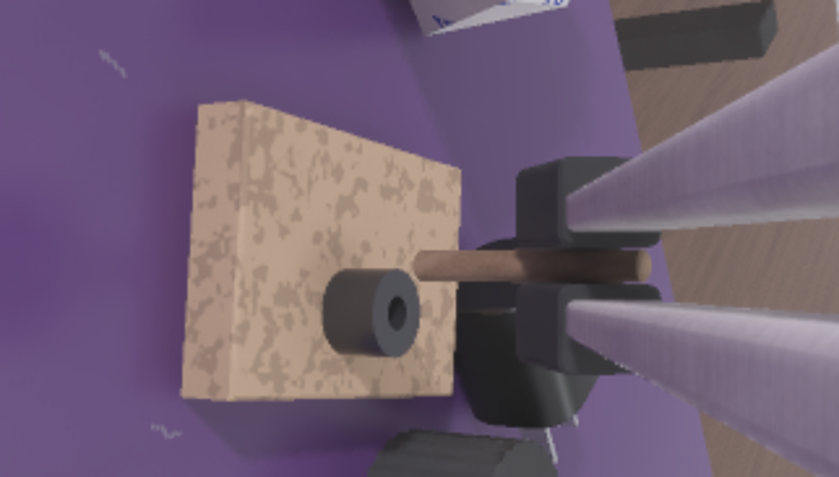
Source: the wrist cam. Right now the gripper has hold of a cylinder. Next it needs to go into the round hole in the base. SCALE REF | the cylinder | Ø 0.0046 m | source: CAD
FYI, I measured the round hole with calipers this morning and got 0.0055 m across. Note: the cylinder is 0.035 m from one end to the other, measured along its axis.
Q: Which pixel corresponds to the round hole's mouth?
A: (397, 313)
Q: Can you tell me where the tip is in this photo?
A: (419, 265)
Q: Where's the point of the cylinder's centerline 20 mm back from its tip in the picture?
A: (543, 265)
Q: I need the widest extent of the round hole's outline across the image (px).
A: 35 px
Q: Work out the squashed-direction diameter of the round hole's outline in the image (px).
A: 19 px
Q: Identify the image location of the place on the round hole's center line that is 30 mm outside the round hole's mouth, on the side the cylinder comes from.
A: (575, 318)
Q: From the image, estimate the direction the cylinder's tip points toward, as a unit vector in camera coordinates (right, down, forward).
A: [-0.83, 0.00, 0.55]
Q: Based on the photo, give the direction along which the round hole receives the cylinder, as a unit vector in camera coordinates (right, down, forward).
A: [-0.83, 0.00, 0.56]
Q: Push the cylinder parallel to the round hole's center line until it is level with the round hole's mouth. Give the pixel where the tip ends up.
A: (372, 265)
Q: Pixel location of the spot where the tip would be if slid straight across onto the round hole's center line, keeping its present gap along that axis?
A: (442, 314)
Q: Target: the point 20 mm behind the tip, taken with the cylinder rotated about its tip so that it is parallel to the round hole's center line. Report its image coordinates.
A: (543, 265)
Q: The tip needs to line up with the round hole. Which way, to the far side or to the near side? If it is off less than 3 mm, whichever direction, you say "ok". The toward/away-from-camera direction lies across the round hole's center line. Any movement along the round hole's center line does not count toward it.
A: far side
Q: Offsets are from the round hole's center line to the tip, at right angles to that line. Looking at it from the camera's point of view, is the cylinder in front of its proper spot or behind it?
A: front
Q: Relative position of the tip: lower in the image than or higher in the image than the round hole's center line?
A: higher
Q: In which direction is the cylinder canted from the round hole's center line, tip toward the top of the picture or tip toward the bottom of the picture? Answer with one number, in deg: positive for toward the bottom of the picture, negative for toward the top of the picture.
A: 0
